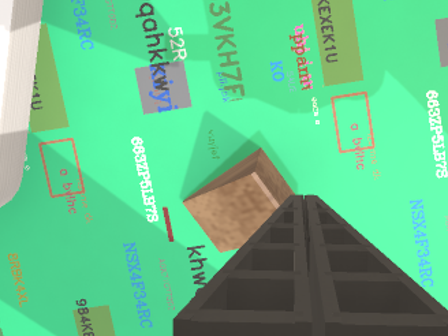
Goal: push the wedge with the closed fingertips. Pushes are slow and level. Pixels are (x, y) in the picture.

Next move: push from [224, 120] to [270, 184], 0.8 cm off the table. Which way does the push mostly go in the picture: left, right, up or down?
down

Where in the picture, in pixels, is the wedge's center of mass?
[249, 201]

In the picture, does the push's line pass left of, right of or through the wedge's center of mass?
Right of it

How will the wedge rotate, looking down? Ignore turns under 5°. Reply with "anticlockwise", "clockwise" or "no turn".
clockwise
